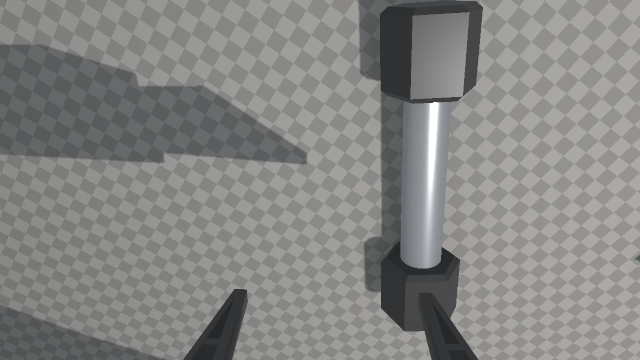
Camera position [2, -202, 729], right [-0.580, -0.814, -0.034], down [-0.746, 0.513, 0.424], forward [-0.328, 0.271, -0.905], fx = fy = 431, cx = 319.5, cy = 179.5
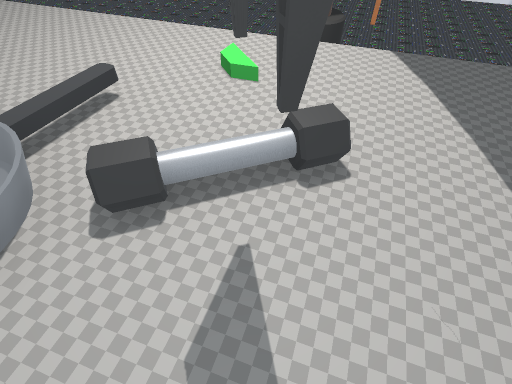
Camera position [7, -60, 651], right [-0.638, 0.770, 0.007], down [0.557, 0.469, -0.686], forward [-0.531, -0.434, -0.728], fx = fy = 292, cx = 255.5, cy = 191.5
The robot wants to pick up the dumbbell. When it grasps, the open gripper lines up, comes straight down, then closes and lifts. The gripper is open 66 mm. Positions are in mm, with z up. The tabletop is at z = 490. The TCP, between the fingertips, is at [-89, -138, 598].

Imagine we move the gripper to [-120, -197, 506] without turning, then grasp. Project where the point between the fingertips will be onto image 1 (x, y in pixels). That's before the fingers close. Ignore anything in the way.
[449, 178]

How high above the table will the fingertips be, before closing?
16 mm

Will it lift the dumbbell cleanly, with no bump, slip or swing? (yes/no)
yes
